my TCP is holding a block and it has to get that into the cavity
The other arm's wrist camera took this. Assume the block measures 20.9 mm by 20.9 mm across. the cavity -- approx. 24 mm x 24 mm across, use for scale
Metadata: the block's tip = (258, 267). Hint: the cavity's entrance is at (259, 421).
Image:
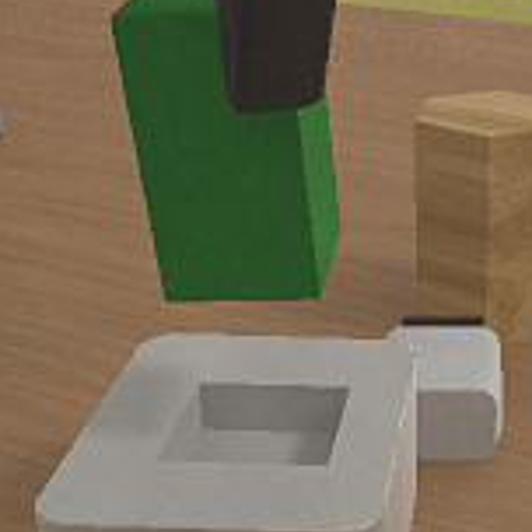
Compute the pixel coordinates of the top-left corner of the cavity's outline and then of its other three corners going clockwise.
(198, 382), (350, 387), (327, 466), (156, 460)
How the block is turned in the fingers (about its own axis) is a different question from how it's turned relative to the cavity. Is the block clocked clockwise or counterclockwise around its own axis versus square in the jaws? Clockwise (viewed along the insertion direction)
clockwise
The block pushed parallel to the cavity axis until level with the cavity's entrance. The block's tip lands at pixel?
(268, 417)
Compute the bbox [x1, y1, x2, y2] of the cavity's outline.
[156, 382, 350, 466]
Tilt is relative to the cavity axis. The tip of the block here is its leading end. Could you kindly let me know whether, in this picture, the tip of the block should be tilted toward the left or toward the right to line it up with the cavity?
The tip should be tilted toward the left.
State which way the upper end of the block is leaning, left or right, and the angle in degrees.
Left, 4 degrees
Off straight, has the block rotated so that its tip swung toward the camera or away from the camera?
Away from the camera
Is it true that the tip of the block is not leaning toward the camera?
Yes
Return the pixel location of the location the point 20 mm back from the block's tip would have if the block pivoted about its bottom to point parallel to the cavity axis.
(248, 128)
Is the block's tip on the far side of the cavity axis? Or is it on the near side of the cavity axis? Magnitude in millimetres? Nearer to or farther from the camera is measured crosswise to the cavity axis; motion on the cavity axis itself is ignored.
far side, 1.2 mm
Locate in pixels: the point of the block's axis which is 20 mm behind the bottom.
(237, 132)
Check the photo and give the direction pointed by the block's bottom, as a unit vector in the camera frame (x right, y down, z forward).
[0.04, 0.86, 0.51]
